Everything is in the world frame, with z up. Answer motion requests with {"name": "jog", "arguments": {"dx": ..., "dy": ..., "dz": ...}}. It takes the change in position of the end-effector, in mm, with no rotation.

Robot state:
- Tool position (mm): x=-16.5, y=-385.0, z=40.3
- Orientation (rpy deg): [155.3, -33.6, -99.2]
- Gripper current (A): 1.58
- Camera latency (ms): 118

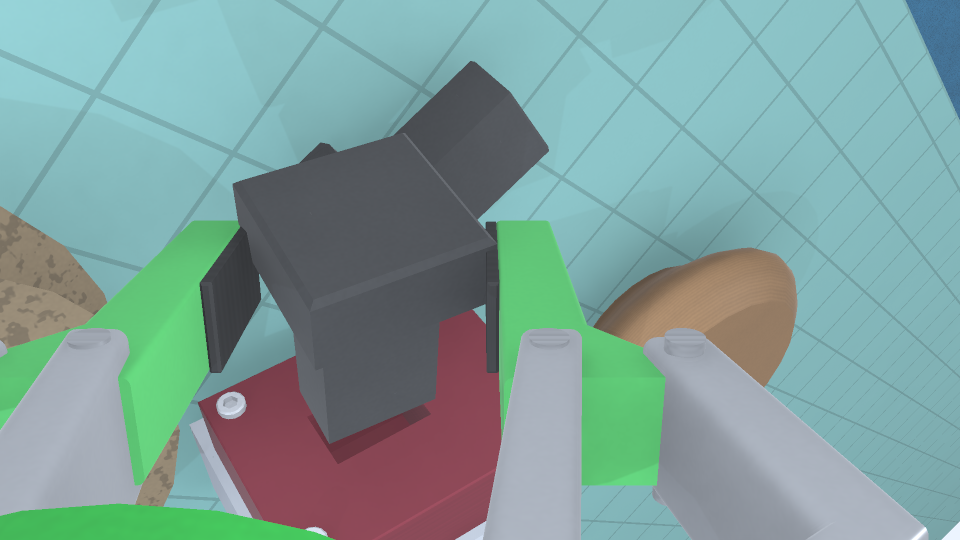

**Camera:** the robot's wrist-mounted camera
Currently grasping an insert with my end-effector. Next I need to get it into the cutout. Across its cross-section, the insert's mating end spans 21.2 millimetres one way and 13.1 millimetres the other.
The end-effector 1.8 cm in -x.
{"name": "jog", "arguments": {"dx": -18.0, "dy": 0.0, "dz": 0.0}}
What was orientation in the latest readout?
[155.3, -33.6, -99.2]
